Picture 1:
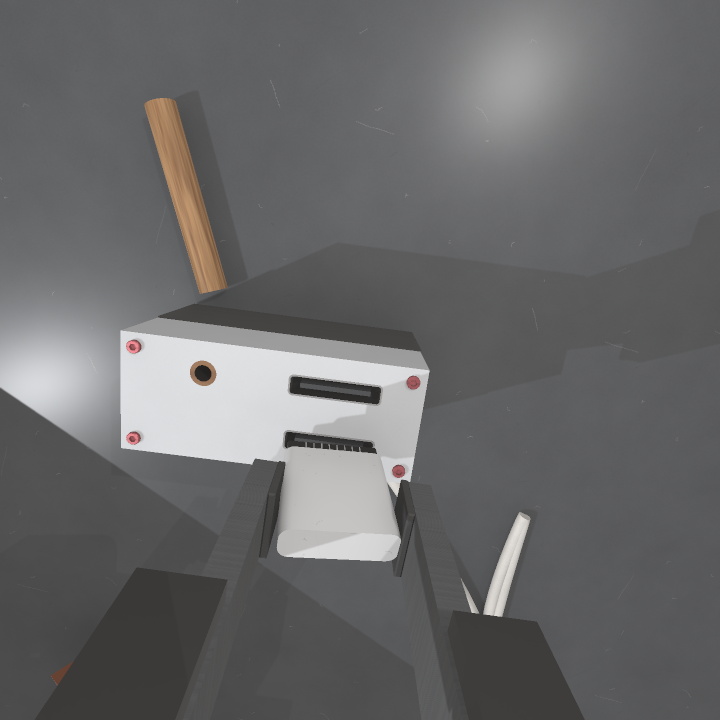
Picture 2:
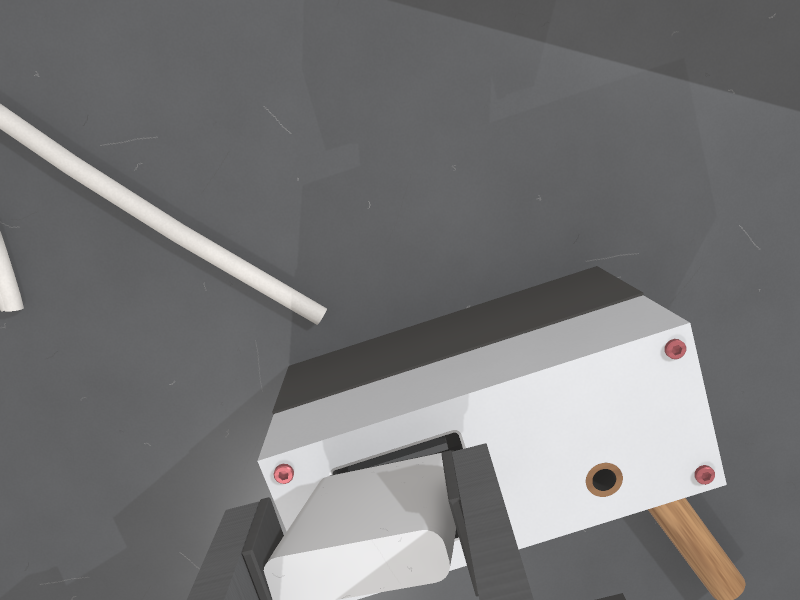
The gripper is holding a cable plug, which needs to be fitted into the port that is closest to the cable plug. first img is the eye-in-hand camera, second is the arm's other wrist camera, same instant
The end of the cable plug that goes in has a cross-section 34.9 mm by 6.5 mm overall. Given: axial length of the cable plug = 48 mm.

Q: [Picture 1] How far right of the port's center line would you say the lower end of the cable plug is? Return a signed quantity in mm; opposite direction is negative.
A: 1.6
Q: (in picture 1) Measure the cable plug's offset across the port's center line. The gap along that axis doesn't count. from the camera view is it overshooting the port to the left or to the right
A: to the right
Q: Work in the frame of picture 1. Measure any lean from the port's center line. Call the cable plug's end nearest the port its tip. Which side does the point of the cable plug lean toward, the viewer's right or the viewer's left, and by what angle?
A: The viewer's left, 9°
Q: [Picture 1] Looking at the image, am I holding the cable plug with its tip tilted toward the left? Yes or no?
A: Yes
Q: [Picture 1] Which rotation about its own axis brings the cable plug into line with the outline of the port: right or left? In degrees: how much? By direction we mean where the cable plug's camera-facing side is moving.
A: 3 deg left
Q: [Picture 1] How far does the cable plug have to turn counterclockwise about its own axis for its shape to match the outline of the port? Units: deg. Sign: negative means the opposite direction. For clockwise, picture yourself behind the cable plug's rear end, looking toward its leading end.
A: 3
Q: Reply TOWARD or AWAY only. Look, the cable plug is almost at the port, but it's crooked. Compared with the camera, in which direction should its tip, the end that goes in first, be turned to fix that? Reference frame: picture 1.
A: AWAY
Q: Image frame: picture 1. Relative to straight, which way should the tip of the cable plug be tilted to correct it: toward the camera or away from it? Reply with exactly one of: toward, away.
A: away
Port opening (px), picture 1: (328, 445)
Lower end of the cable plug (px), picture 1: (331, 450)
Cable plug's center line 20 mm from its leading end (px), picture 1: (334, 484)
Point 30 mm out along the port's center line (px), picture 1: (321, 483)
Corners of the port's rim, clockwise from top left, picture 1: (285, 431), (373, 442), (371, 458), (284, 447)
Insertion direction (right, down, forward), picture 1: [0.02, -0.25, 0.97]
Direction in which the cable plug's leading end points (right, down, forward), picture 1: [-0.11, -0.40, 0.91]
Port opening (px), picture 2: (398, 463)
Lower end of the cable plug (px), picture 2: (393, 474)
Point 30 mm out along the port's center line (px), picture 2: (403, 524)
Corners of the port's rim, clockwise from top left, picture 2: (330, 471), (457, 431), (465, 454), (339, 494)
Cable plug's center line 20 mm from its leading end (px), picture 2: (379, 507)
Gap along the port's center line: 5.1 mm
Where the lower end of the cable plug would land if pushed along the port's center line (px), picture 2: (392, 465)
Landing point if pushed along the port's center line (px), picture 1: (332, 445)
